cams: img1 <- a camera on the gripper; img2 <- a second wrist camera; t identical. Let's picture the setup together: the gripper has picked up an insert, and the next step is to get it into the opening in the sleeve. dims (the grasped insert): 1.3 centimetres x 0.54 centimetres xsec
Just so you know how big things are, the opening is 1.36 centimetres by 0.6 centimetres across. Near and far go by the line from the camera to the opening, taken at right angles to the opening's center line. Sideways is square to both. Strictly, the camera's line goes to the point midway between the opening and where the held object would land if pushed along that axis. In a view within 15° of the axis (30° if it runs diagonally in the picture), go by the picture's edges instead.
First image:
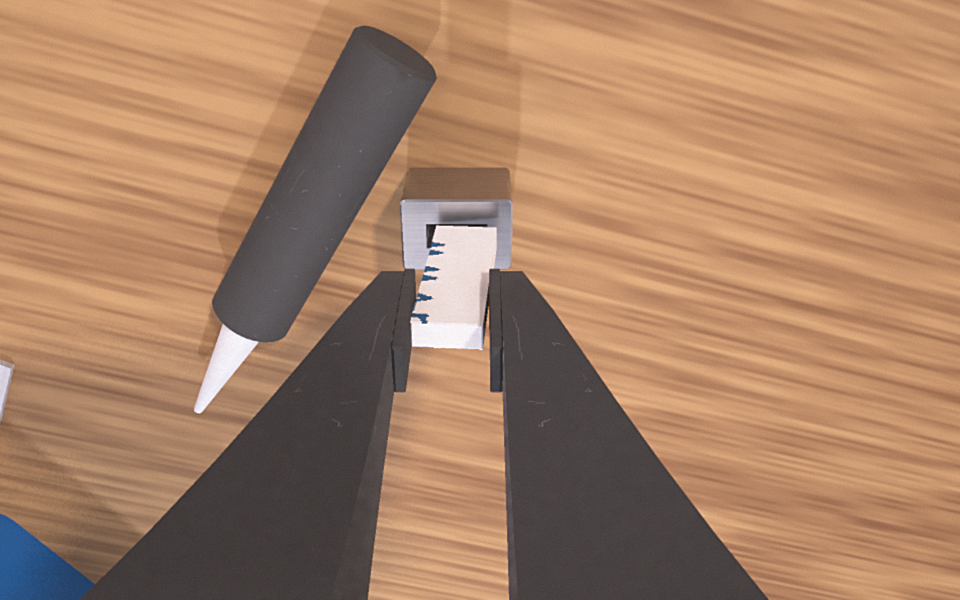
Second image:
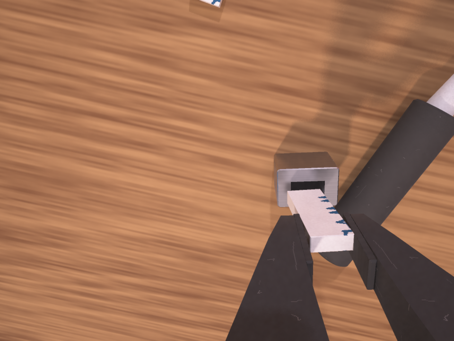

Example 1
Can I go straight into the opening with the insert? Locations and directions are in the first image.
Not yet. Tilt the insert's tail end 4° to the right and 3° nearer to the camera, pivoting on its tip. Shift the insert 2 mm to the left and 2 mm further from the camera. Then slide it straight in.
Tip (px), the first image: (466, 237)
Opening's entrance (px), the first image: (456, 236)
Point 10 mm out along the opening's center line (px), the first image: (455, 255)
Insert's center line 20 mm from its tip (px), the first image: (457, 284)
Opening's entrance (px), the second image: (307, 188)
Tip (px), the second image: (303, 196)
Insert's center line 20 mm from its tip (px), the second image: (316, 217)
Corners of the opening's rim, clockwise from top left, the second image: (290, 181), (324, 180), (324, 194), (290, 195)
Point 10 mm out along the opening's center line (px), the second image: (311, 198)
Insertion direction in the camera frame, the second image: [0.07, -0.34, 0.94]
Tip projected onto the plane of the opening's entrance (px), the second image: (301, 191)
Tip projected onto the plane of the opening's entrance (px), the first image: (467, 229)
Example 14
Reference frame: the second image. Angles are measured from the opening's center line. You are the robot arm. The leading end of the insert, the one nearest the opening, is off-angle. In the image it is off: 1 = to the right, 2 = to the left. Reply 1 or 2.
2
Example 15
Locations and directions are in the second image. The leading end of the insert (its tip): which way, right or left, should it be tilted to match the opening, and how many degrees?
Right, 5°
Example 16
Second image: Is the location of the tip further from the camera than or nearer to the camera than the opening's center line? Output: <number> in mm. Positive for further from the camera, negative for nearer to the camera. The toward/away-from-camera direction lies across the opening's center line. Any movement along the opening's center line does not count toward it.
1
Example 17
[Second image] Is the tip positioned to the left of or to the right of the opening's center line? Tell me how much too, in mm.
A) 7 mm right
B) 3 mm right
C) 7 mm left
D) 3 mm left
D
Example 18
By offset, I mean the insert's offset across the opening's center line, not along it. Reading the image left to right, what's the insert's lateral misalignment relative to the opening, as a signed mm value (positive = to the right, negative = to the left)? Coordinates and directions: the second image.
-3 mm
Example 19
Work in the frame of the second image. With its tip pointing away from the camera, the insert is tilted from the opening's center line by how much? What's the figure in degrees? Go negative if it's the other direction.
1
